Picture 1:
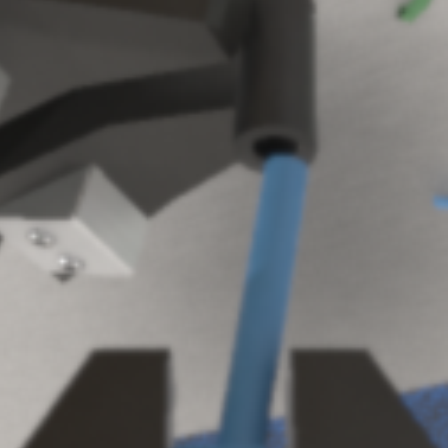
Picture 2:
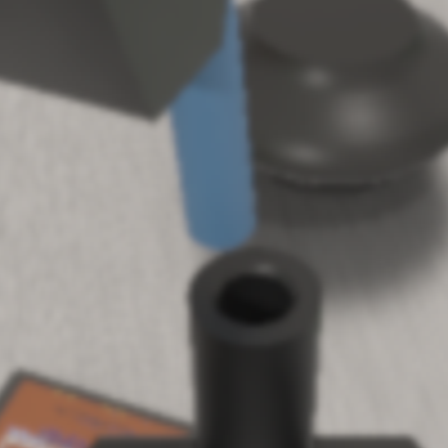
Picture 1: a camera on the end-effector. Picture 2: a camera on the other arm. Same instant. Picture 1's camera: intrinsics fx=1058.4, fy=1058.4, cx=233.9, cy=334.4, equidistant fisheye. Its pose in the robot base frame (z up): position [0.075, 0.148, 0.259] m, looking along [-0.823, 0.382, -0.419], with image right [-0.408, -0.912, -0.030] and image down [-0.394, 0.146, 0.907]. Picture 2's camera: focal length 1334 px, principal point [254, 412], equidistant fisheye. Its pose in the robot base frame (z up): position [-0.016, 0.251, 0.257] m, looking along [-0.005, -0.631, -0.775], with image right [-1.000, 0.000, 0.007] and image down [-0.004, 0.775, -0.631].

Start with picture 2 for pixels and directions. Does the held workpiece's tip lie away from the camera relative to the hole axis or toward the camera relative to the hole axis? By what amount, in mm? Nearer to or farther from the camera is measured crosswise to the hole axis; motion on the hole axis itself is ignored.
Away, 2.5 mm
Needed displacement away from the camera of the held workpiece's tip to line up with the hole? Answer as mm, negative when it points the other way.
-2.5
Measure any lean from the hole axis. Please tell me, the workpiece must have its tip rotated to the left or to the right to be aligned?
To the left.
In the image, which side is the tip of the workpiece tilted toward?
Right
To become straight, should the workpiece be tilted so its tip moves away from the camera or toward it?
It should be tilted so its tip moves toward the camera.
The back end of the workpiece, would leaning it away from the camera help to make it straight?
Yes
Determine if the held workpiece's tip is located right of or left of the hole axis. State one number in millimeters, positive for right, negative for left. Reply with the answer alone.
-2.3
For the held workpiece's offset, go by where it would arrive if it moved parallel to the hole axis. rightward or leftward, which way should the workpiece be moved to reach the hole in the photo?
rightward
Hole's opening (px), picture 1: [274, 151]
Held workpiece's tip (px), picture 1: [286, 169]
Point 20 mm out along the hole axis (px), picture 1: [272, 310]
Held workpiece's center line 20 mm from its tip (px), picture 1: [259, 334]
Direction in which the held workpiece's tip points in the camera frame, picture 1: [0.16, -0.89, 0.43]
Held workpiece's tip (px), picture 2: [220, 223]
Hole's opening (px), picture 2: [254, 294]
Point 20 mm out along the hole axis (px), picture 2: [254, 61]
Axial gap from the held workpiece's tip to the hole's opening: 4.5 mm
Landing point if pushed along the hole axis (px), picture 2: [221, 270]
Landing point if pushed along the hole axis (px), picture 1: [287, 135]
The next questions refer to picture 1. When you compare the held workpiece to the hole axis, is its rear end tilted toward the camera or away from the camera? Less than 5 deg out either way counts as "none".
none
